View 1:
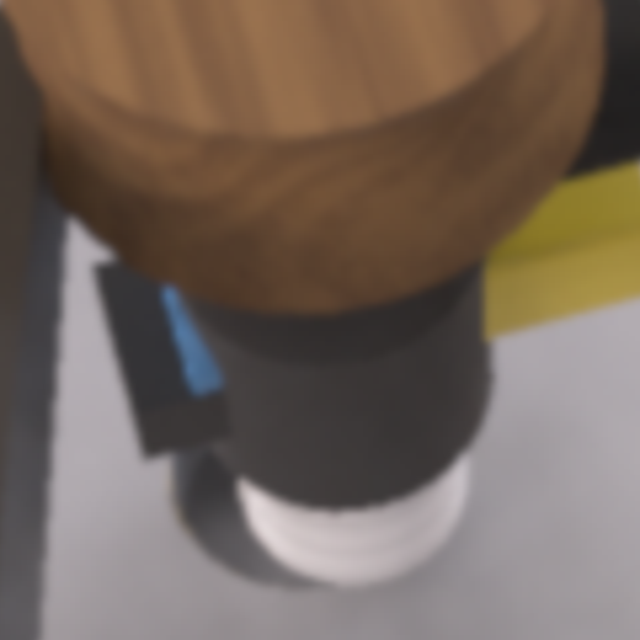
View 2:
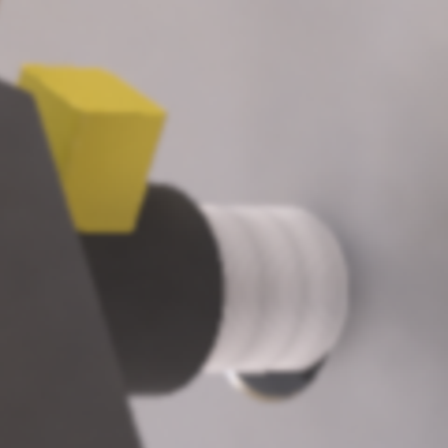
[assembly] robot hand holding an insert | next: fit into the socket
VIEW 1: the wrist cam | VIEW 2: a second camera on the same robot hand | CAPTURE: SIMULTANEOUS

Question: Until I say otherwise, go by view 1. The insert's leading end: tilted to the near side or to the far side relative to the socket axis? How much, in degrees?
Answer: 0°
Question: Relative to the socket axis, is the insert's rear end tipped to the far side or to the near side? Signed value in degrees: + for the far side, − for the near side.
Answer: 0
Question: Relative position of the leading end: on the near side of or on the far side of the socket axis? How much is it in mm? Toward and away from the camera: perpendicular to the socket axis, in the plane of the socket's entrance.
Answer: 1.5 mm to the near side
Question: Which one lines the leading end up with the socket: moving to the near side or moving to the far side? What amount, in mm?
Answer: 1.5 mm to the far side
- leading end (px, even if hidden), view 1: [355, 482]
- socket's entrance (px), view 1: [298, 462]
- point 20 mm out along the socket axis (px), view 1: [273, 289]
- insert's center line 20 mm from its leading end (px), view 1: [335, 310]
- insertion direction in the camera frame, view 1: [0.03, 0.47, 0.88]
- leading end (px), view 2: [295, 288]
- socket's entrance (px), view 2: [269, 306]
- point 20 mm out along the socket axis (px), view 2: [54, 308]
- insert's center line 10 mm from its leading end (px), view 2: [190, 288]
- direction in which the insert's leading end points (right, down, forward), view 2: [0.78, 0.13, 0.62]
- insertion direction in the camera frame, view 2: [0.78, 0.13, 0.62]
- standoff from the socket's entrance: 0.1 mm
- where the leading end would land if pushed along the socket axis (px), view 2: [296, 288]
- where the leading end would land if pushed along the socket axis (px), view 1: [355, 483]
